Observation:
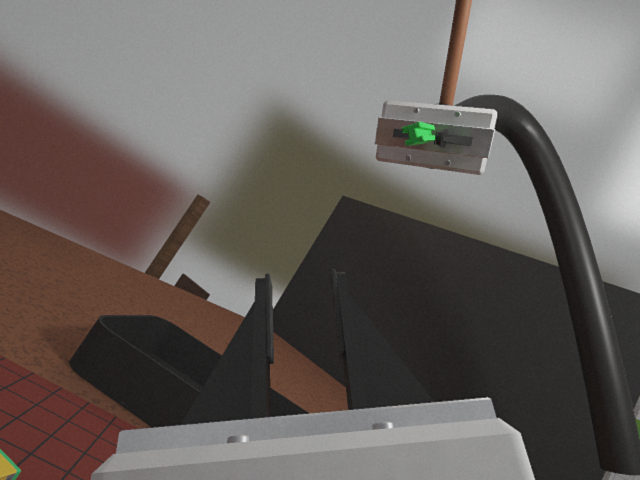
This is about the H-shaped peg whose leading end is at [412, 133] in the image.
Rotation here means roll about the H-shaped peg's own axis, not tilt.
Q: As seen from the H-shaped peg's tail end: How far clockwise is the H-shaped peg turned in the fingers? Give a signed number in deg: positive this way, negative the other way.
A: +23.5

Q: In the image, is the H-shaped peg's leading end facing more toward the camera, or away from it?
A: toward
